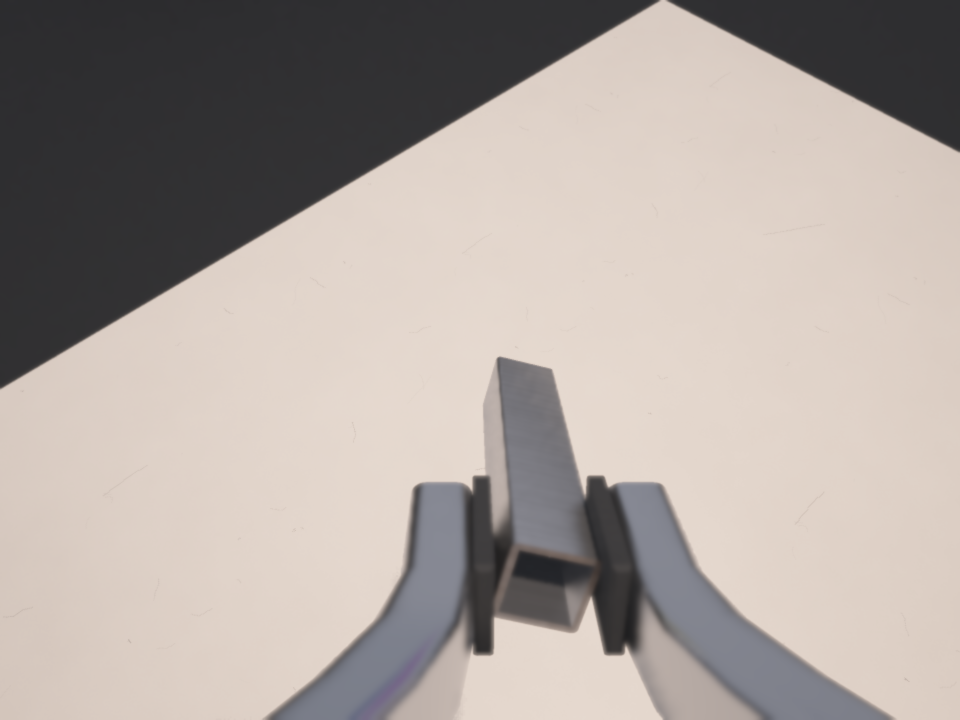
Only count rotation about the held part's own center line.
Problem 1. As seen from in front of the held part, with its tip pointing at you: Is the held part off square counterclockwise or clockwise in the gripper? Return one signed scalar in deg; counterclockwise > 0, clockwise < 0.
14

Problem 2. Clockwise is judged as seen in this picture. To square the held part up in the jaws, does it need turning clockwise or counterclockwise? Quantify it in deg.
14° counterclockwise

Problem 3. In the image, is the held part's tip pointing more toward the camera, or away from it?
Away
